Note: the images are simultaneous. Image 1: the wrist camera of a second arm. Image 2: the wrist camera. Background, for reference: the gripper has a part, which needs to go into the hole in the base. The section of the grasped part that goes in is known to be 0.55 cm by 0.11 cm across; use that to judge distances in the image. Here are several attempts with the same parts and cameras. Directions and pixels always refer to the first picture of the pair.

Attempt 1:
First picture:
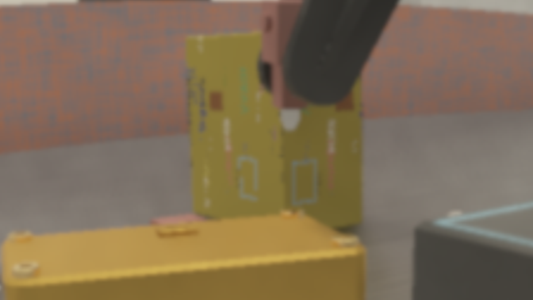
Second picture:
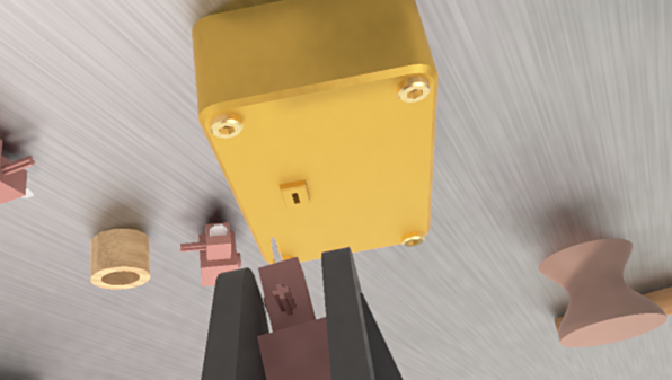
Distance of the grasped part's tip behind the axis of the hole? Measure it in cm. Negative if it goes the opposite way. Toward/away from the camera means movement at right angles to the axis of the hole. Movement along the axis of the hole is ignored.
1.2
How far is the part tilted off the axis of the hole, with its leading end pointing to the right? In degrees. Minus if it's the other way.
-2
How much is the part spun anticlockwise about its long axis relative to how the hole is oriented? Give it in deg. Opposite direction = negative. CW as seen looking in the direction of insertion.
0
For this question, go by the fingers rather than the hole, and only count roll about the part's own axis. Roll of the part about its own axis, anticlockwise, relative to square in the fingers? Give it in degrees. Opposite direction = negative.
-2
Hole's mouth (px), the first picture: [176, 227]
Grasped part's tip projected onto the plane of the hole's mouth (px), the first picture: [291, 215]

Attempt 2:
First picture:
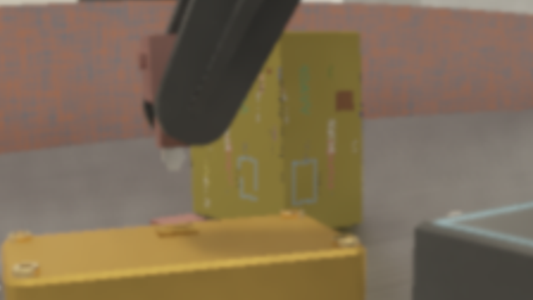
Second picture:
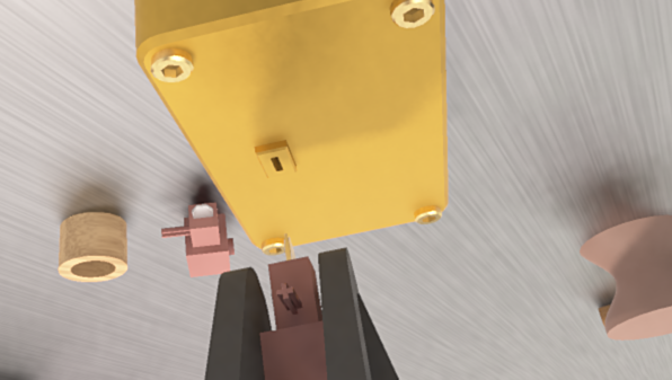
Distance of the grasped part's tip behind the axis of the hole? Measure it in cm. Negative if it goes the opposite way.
0.0
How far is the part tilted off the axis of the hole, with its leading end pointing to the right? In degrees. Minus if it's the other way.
0
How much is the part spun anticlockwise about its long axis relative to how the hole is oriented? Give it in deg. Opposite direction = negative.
0
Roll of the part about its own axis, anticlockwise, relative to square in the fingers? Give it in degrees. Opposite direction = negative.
0
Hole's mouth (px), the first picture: [176, 227]
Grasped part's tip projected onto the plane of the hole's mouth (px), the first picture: [176, 227]

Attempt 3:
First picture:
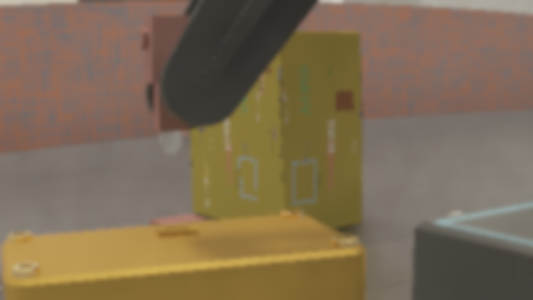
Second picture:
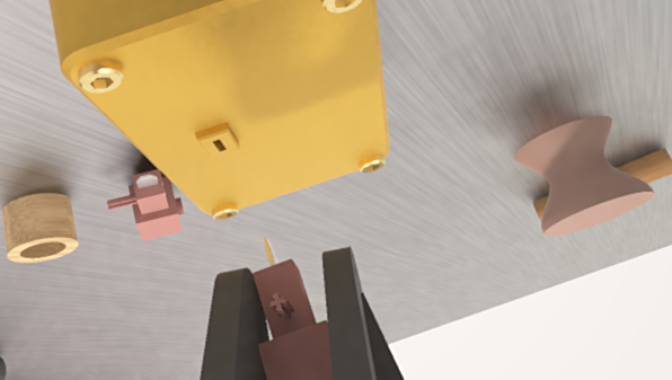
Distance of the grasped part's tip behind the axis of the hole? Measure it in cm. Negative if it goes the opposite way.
-0.4
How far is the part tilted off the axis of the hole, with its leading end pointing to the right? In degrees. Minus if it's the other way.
-3
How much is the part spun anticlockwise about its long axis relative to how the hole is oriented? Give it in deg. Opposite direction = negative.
0
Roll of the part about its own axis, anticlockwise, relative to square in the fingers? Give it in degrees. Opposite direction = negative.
0
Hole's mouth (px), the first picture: [176, 227]
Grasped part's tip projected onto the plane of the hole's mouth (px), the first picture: [174, 230]
